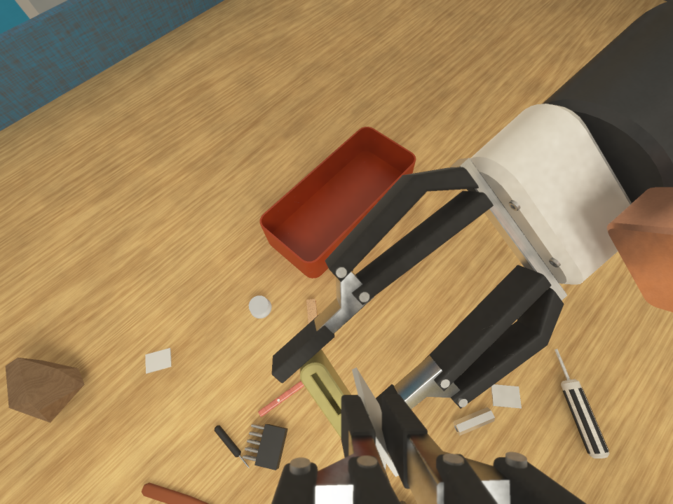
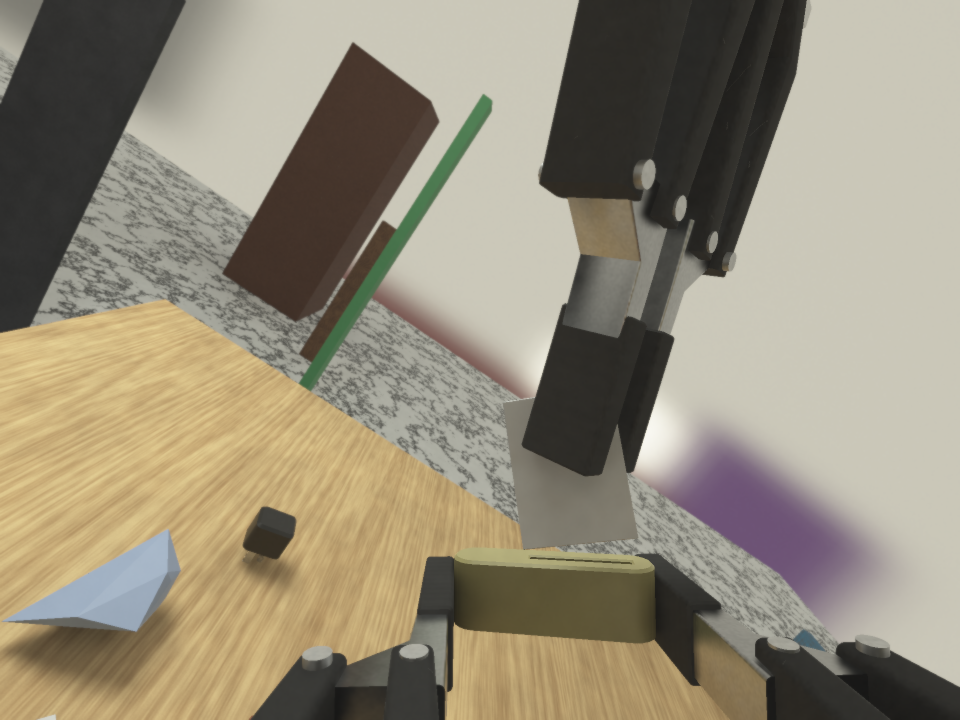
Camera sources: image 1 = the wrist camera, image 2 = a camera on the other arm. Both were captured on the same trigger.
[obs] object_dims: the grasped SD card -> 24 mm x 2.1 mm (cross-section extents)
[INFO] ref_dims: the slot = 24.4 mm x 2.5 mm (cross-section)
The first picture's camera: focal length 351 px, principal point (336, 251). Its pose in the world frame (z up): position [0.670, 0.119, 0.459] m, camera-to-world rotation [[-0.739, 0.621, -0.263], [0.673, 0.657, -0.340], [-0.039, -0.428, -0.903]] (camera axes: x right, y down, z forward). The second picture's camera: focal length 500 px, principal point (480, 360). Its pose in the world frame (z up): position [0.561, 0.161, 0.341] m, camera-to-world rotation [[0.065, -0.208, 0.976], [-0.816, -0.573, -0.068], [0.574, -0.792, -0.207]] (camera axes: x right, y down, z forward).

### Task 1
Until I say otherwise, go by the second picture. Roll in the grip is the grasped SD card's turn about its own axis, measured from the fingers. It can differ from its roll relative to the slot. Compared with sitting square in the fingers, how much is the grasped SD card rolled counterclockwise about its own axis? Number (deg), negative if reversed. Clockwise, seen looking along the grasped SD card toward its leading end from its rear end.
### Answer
28.5
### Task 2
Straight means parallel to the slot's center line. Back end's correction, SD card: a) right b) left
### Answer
a
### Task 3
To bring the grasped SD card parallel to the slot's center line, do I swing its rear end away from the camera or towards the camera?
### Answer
towards
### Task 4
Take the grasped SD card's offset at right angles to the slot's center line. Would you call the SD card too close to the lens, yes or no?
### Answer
Yes
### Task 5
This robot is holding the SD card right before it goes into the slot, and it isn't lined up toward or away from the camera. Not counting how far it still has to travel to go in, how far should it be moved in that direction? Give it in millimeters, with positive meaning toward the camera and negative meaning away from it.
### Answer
-17 mm
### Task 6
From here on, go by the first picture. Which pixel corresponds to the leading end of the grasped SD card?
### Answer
(365, 387)
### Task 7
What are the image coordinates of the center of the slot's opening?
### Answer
(327, 394)
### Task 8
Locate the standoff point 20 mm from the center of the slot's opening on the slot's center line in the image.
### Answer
(333, 426)
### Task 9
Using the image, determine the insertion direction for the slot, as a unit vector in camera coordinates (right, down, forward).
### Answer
[-0.14, -0.22, 0.97]
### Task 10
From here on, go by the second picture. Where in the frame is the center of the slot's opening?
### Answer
(580, 559)
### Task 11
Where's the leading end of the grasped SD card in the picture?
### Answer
(579, 543)
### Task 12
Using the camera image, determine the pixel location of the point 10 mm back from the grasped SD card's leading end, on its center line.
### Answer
(571, 495)
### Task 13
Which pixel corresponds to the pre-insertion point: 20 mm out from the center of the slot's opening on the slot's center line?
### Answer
(579, 476)
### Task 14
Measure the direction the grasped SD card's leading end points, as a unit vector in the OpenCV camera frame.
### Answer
[0.13, 0.97, -0.20]
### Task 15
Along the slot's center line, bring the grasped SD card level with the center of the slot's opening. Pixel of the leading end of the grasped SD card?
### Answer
(580, 585)
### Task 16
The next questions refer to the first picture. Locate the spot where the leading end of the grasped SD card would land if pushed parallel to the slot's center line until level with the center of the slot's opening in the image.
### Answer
(361, 375)
